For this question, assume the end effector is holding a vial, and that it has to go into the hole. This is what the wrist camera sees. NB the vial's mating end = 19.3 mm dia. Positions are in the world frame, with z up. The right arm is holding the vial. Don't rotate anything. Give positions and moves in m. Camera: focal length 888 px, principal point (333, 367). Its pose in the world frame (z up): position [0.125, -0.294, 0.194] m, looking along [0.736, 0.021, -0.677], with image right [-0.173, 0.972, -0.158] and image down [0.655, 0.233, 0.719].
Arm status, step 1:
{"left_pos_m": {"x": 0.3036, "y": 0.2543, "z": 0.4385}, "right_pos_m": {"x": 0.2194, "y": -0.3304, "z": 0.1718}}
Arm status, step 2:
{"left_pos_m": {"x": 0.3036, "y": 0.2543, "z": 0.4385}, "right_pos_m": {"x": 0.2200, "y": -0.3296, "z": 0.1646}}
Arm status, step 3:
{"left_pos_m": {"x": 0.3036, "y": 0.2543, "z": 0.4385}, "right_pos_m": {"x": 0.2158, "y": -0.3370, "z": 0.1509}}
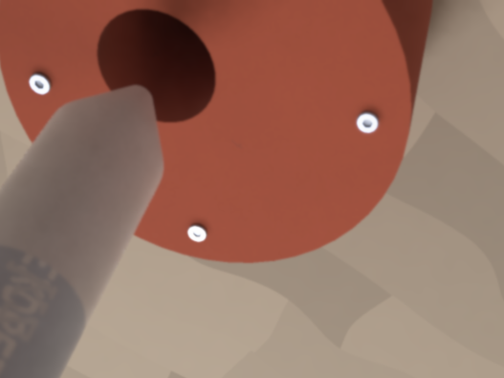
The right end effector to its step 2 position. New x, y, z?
{"x": 0.2200, "y": -0.3296, "z": 0.1646}
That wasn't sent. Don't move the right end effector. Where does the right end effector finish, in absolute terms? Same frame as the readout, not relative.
{"x": 0.2158, "y": -0.3370, "z": 0.1509}
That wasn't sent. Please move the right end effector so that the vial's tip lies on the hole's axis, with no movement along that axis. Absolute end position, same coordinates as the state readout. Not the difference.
{"x": 0.2158, "y": -0.3370, "z": 0.1509}
